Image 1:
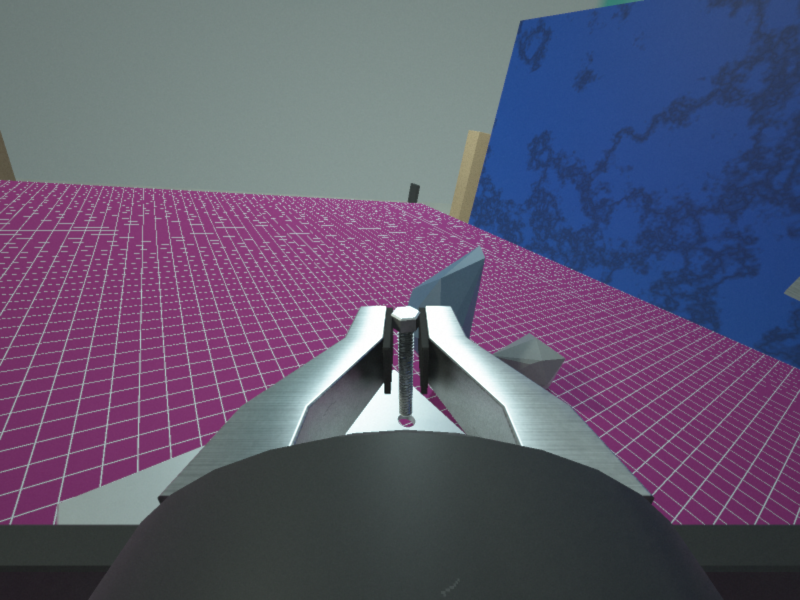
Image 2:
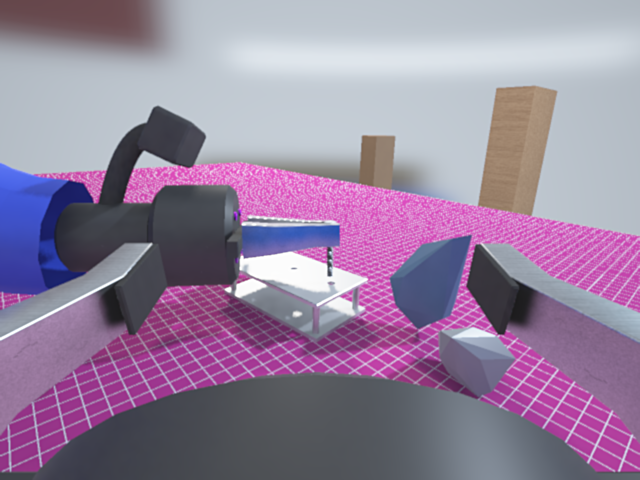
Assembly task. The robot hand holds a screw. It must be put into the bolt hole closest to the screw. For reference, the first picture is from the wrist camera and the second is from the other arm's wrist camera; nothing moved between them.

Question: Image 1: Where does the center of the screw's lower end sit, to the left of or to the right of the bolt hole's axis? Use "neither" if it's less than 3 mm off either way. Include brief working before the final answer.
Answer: Bottom at [405, 412], bolt hole at [406, 420]
Gap along the axis ≈ 4.6 mm
Pushed straight in, it lands at [403, 421]
Its miss has a component of 2.6 px to the left
Scale that way ≈ 2.84 px/mm
Offset = 2.6 / 2.84 = 0.9 mm
So: neither

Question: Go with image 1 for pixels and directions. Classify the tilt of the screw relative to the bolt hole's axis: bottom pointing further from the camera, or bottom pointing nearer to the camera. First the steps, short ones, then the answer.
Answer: If it were straight, the screw would be seen about 46° from end-on
It's seen about 45° from end-on
Its tail end leans 46 - 45 = 1° nearer to the camera, so its bottom points further from the camera
So: further

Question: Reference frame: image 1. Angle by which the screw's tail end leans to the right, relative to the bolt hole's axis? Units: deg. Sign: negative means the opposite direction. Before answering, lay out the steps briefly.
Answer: Bottom at [405, 412]
30 mm back along its center line: [405, 338]
If it were straight, that would be at [422, 340]
The difference has a component of 16.6 px to the left
At about 3.25 px/mm, that's 16.6 / 3.25 = 5.1 mm
Its tail end leans asin(5.1 / 30) = 10° that way, so its bottom points to the right
So: -10

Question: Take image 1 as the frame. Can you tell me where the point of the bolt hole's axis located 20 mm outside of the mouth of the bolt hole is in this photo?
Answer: [417, 375]

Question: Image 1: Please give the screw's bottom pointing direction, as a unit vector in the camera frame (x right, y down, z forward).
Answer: [0.00, 0.90, 0.44]

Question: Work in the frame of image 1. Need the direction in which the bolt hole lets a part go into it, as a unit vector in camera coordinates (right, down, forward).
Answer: [-0.17, 0.89, 0.43]

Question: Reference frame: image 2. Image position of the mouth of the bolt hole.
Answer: [331, 283]

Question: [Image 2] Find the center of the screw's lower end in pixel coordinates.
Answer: [329, 276]

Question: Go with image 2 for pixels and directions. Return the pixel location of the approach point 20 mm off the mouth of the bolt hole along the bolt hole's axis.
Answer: [332, 256]

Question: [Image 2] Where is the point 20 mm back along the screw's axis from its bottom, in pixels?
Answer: [330, 248]

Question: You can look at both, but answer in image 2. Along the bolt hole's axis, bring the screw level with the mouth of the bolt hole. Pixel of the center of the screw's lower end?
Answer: [329, 282]

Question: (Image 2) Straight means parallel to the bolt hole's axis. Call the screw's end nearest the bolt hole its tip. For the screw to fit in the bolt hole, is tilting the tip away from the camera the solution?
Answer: Yes

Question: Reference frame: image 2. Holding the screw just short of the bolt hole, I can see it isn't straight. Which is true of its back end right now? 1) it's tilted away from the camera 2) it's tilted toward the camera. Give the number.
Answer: 1
